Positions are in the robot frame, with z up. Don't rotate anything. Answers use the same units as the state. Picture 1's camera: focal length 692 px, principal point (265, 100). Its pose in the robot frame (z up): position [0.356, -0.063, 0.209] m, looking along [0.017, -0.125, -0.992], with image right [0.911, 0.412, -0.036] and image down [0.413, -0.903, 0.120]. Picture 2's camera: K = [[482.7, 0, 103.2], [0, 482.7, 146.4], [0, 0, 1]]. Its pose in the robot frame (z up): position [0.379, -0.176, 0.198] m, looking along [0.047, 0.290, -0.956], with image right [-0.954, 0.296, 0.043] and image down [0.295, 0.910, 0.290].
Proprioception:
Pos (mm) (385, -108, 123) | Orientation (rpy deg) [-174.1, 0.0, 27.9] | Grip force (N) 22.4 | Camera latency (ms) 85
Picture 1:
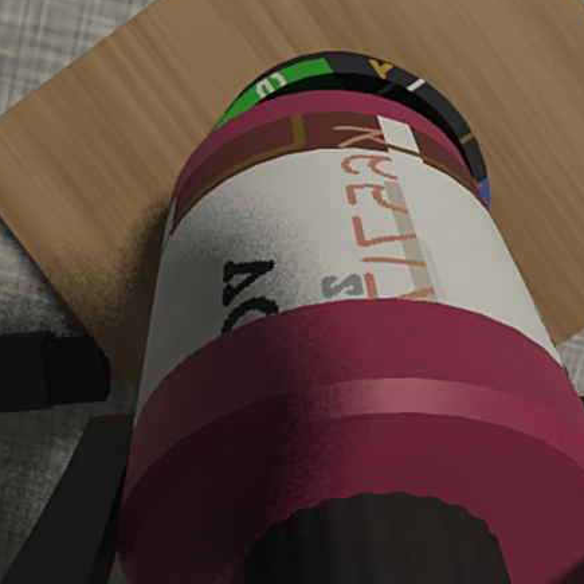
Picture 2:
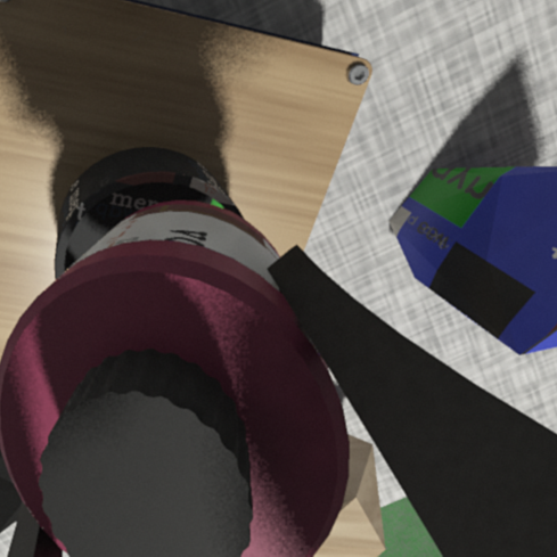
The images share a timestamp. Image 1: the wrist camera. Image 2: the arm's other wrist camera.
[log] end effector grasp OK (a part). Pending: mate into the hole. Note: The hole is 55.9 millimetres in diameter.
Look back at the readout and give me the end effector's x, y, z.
(385, -108, 123)
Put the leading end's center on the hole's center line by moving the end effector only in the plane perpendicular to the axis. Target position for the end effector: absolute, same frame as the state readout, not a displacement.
(391, -108, 123)
